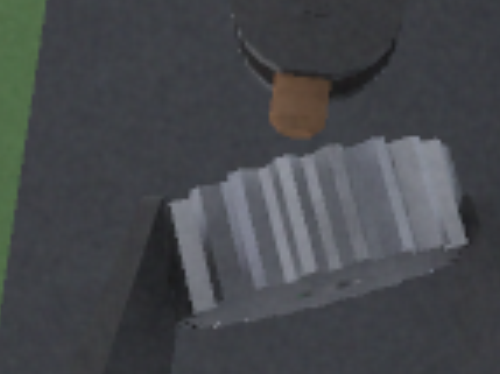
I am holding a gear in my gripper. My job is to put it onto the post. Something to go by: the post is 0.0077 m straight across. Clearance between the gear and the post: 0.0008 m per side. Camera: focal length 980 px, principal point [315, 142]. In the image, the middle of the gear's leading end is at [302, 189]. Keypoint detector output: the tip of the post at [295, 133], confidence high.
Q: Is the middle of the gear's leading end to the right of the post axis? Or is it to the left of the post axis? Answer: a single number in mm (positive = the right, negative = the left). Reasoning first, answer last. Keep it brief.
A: Leading end at [302, 189], post at [295, 133]
Gap along the axis ≈ 7.4 mm
Pushed straight on, it lands at [309, 136]
Its miss has a component of 14.5 px to the right
Scale that way ≈ 7.34 px/mm
Offset = 14.5 / 7.34 = 2.0 mm
Final answer: 2.0
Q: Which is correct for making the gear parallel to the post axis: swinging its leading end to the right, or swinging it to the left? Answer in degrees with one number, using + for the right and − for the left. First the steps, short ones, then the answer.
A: Leading end at [302, 189]
10 mm back along its center line: [321, 261]
If it were straight, that would be at [293, 263]
The difference has a component of 27.6 px to the right
At about 7.58 px/mm, that's 27.6 / 7.58 = 3.6 mm
Its back end leans asin(3.6 / 10) = 21° that way, so its leading end points to the left
Final answer: 21
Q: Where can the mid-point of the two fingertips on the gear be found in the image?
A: [316, 242]
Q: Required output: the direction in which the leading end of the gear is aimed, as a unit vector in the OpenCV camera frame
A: [-0.25, -0.93, 0.25]
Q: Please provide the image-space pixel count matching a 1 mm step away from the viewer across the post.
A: 1.9
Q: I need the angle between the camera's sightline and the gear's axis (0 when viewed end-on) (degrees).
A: 78
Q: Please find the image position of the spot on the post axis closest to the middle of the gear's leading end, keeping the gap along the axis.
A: [288, 186]
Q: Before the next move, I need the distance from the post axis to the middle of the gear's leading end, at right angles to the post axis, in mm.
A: 2.0
